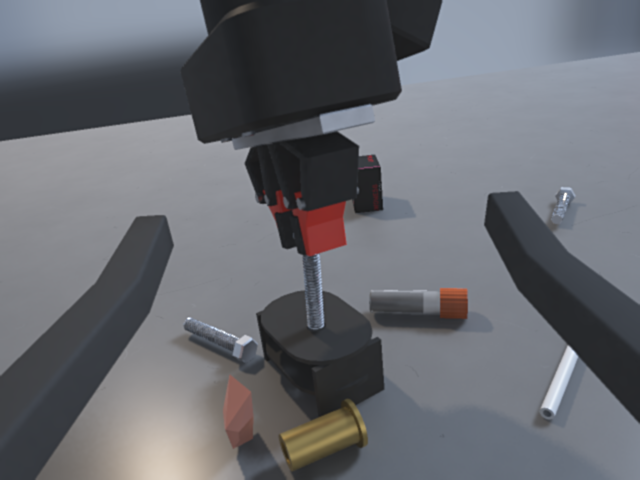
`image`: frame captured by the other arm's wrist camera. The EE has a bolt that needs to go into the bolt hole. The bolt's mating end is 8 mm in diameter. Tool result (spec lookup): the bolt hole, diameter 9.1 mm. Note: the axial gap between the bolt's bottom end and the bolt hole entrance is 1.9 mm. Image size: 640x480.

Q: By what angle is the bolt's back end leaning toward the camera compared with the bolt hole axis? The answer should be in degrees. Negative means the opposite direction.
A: -1
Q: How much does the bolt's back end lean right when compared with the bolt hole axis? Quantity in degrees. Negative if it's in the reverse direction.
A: 3
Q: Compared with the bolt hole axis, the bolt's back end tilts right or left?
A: right
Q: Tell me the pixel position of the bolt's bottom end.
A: x=315, y=325
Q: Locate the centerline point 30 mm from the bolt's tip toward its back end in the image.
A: x=311, y=268
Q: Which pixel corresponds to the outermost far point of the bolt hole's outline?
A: x=315, y=320
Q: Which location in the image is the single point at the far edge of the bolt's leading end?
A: x=315, y=320
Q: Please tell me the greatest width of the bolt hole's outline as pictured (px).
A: 19 px
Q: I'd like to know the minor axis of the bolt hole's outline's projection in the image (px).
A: 11 px
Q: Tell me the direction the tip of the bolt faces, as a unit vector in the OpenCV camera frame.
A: [0.05, 0.91, 0.41]
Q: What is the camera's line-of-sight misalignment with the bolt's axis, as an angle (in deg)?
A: 57 degrees
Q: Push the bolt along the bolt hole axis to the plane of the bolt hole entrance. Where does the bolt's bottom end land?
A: x=316, y=328
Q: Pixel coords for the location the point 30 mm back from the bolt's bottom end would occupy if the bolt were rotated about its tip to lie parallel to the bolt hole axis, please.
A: x=308, y=269
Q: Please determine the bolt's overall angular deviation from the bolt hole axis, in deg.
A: 3 degrees
